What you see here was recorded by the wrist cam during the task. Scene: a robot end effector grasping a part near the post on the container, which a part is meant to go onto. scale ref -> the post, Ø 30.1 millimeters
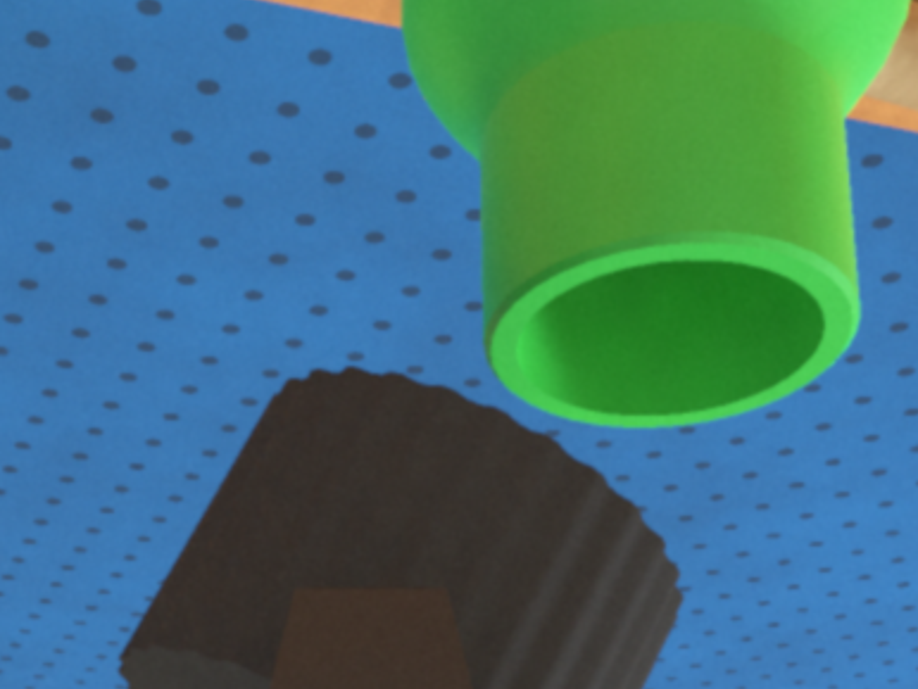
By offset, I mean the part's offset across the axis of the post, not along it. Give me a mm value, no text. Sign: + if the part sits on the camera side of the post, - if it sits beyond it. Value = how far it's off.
5
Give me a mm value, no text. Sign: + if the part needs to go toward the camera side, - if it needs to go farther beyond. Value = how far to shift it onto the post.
-5
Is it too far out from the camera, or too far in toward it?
Too far in toward the camera, 5 mm.
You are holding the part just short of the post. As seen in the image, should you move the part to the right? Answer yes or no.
Yes
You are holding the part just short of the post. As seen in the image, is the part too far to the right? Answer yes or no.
No
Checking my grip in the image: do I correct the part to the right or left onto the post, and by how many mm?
Right, 16 mm
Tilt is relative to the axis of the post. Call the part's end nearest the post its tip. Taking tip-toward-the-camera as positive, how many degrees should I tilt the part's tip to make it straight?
5 degrees
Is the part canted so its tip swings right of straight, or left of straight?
Right
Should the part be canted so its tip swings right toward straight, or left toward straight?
Left
